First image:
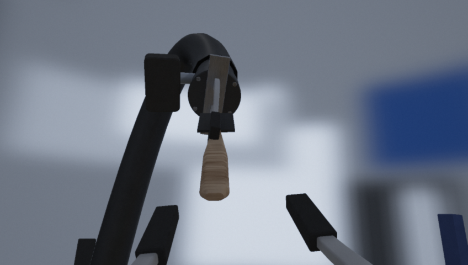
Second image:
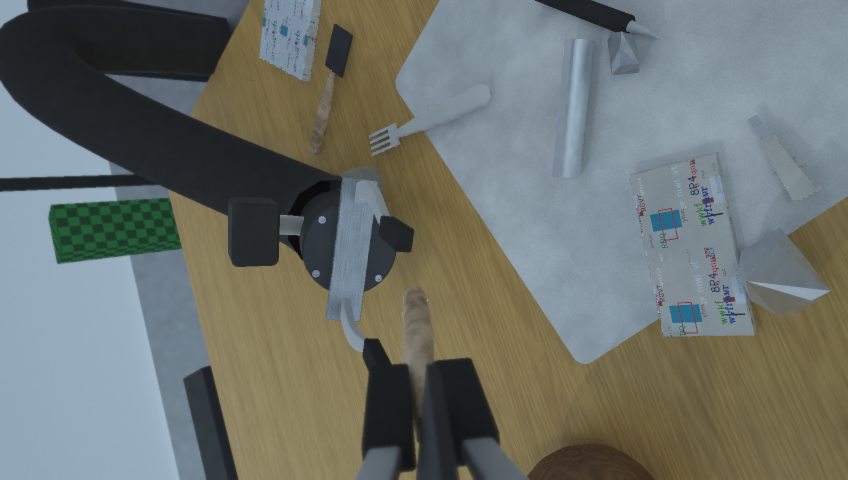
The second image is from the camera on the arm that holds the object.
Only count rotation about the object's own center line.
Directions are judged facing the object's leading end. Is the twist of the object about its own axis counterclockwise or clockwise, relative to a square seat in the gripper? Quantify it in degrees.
Counterclockwise, 9 degrees
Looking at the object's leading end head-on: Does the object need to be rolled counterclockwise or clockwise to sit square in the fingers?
Clockwise
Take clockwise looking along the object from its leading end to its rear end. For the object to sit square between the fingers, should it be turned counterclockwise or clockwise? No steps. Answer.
Clockwise
